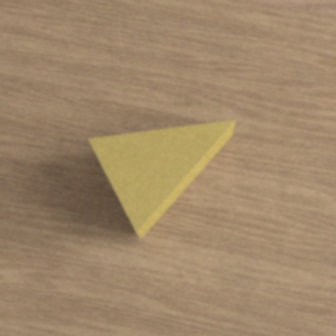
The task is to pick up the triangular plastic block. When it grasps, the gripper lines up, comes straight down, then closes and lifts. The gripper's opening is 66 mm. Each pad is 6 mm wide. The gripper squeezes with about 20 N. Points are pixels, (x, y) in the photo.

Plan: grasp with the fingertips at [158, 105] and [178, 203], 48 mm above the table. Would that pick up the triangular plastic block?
No.
